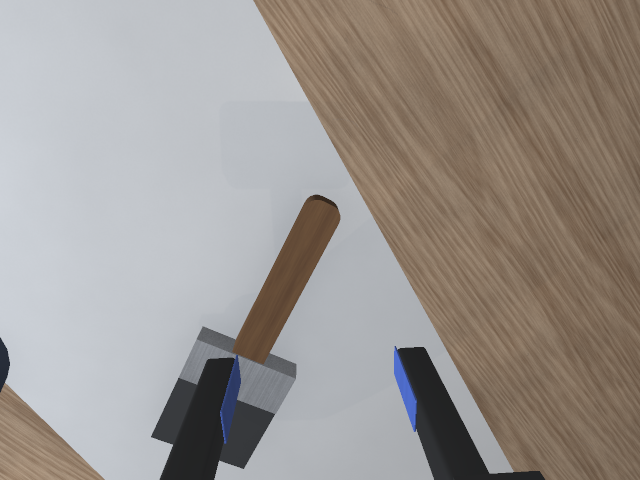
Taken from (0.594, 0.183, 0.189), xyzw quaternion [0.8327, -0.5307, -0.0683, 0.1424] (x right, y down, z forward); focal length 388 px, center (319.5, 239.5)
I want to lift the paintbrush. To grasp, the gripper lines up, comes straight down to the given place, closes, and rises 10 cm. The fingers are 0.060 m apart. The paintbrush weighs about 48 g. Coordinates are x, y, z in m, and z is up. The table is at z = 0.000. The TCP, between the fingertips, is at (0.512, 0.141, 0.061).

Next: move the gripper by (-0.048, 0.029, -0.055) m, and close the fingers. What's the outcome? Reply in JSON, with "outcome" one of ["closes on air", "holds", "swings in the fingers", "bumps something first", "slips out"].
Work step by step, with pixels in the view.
Open fingertips: (173, 355) and (283, 349)
Their height above the table: 0.006 m
Way in: clear.
The fingers overlap it by 0.007 m from their tips.
Width at the pads: 0.049 m
Once gripped, the pads press on it about 25° from head-on.
Weight: about 48 g
Center of mass: (243, 362), 0.008 m horizontally from the middle of where it's gripped
The pads can hold that.
Answer: {"outcome": "holds"}

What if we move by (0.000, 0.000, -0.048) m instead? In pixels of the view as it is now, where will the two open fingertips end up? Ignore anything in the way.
(254, 309) and (373, 302)

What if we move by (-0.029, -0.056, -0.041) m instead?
(330, 398) and (442, 392)

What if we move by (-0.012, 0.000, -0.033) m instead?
(240, 345) and (366, 338)

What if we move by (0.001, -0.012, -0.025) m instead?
(274, 340) and (406, 332)

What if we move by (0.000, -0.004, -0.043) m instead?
(262, 316) and (382, 310)

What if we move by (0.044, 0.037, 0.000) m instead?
(185, 231) and (360, 223)

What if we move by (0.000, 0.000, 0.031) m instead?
(223, 430) and (415, 419)
